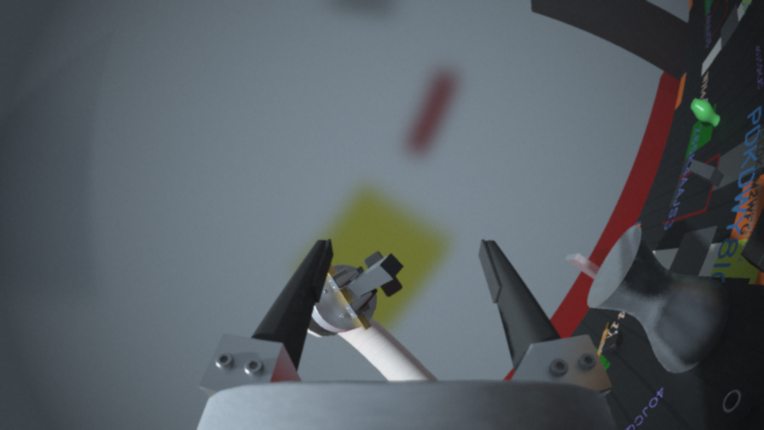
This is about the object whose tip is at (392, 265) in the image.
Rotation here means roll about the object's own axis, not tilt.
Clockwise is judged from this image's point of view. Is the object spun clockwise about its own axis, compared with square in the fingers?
No
